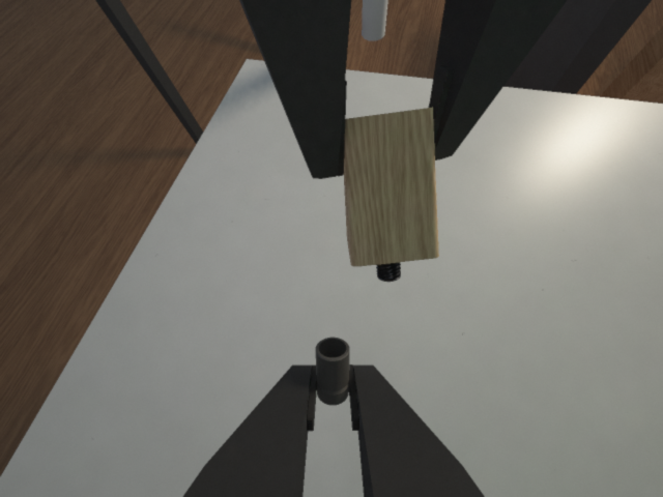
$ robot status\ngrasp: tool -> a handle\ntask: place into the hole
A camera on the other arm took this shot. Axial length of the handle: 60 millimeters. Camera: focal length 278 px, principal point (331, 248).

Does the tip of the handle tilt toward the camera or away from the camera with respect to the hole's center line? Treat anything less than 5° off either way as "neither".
neither
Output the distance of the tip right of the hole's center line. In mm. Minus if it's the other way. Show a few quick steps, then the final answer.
Tip at (388, 276), hole at (332, 347)
Gap along the axis ≈ 21.0 mm
Pushed straight in, it lands at (385, 319)
Its miss has a component of 51.5 px right
Scale that way ≈ 2.46 px/mm
Offset = 51.5 / 2.46 = 20.9 mm
So: 20.9
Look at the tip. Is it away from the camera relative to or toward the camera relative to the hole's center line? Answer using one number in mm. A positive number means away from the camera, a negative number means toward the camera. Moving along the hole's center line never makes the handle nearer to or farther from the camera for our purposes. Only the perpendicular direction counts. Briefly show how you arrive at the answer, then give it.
Tip at (388, 276), hole at (332, 347)
Gap along the axis ≈ 21.0 mm
Pushed straight in, it lands at (385, 319)
Its miss has a component of 32.2 px away from the camera
Scale that way ≈ 1.55 px/mm
Offset = 32.2 / 1.55 = 20.8 mm
So: 20.8
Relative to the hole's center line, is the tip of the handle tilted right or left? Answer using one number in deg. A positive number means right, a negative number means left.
6
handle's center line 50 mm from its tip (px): (382, 148)
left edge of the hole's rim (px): (318, 346)
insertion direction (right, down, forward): [0.01, 0.93, 0.36]
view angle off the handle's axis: 61°
